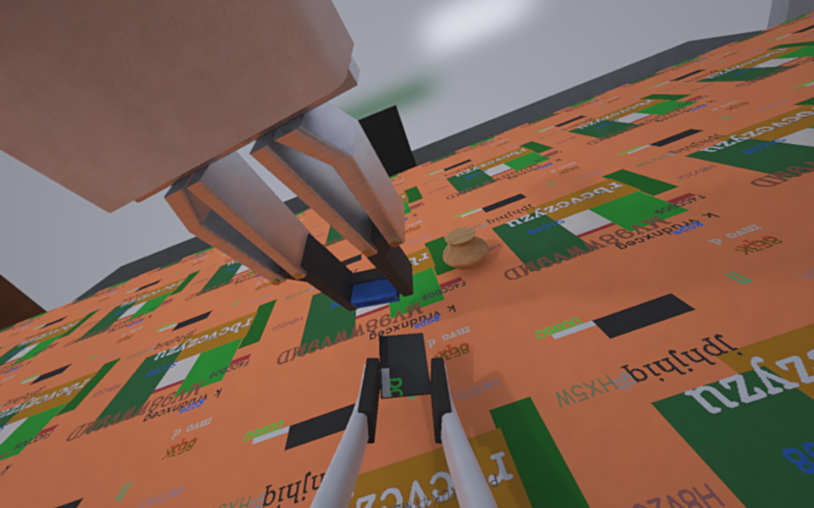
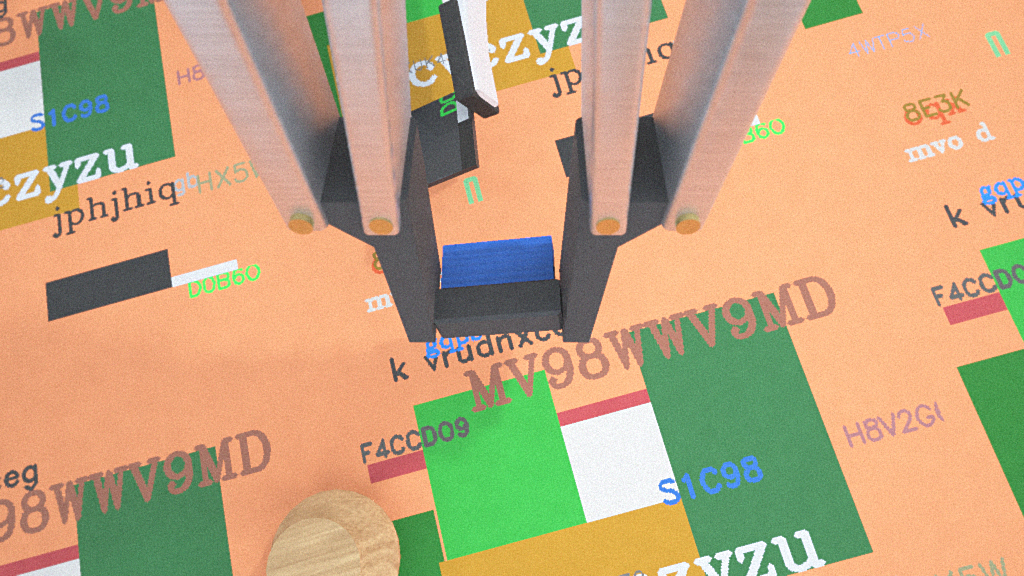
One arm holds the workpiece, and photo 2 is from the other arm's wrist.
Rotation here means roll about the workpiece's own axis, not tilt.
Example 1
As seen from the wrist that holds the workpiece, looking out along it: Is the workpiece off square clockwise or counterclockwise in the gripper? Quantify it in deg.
Counterclockwise, 0.1 deg
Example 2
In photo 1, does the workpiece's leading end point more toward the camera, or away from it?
Away
